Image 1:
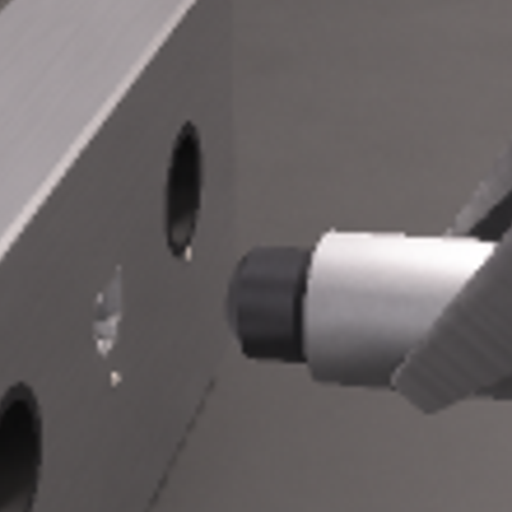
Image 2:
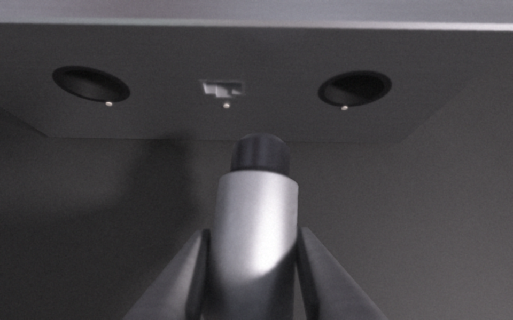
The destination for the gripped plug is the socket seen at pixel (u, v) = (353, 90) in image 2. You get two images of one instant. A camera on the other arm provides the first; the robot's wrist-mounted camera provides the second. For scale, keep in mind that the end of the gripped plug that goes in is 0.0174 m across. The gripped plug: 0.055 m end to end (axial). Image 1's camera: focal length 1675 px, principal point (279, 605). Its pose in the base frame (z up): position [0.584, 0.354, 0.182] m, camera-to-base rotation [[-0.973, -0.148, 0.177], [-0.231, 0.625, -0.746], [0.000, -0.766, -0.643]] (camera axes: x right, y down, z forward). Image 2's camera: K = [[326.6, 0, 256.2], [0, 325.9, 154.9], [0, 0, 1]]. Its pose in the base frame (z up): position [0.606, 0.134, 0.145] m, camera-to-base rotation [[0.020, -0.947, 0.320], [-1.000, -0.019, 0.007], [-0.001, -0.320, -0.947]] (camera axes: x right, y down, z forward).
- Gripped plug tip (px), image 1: (239, 301)
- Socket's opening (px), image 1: (183, 190)
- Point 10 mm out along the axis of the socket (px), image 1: (241, 196)
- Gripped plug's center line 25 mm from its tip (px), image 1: (396, 313)
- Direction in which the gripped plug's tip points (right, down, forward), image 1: [-0.95, -0.12, 0.28]
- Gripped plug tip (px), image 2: (262, 142)
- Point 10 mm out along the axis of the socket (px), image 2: (356, 119)
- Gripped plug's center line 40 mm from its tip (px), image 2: (250, 280)
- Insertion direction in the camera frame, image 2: [0.02, -0.95, 0.32]
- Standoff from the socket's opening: 16.9 mm
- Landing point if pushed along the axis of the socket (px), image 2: (263, 93)
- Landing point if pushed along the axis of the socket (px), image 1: (134, 288)

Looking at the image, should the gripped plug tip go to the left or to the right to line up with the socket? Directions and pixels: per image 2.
Right

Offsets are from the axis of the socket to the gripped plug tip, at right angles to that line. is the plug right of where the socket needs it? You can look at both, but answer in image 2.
no

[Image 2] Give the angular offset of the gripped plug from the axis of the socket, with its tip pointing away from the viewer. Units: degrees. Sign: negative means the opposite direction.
5

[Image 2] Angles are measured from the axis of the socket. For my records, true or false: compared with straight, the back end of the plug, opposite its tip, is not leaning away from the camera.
True

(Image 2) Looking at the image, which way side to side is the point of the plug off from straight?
Right

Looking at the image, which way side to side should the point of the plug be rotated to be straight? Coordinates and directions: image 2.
Left
